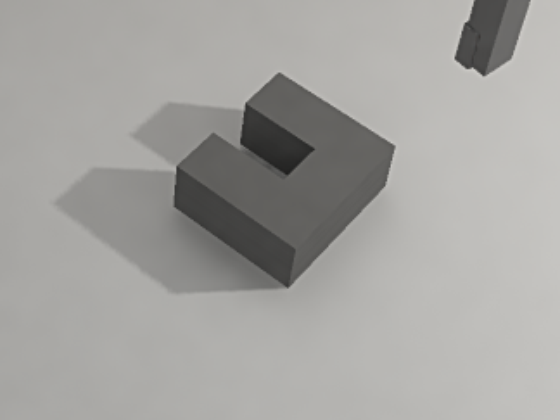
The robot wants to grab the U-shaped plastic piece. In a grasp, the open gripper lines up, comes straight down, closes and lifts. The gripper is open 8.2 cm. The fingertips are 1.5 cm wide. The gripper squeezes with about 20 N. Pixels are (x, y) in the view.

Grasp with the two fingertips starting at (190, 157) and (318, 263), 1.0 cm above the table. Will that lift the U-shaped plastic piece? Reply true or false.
true
